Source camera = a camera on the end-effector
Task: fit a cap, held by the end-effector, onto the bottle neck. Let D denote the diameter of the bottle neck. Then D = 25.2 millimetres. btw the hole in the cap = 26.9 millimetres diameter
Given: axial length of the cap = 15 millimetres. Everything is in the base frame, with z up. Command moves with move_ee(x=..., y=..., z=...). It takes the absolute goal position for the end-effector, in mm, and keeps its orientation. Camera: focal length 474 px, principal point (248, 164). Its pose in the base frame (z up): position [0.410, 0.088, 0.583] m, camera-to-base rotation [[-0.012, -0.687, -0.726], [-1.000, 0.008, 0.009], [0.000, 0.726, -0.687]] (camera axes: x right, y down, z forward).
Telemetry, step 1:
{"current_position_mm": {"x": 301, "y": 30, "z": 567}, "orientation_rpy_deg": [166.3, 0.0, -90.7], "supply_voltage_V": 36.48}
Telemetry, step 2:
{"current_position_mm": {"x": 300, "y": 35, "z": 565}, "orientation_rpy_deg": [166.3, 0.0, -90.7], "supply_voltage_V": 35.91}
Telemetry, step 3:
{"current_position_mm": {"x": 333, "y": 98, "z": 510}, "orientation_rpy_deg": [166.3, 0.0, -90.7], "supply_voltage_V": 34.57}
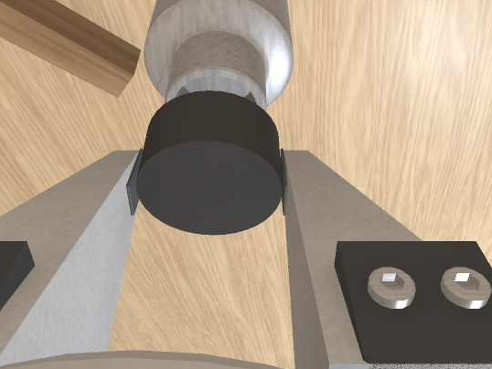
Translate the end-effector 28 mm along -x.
move_ee(x=305, y=98, z=510)
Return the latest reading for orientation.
[166.3, 0.0, -90.7]
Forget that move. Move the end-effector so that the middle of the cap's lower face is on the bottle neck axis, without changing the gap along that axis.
move_ee(x=333, y=98, z=510)
